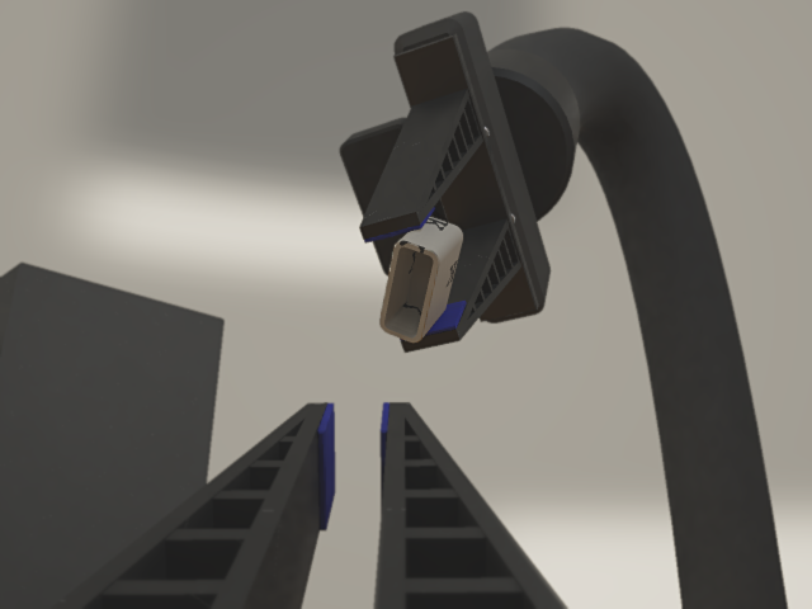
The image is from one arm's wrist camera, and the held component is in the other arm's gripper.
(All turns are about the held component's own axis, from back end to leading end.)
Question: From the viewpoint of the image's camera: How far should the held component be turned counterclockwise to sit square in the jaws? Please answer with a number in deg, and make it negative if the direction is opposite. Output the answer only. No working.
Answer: 32
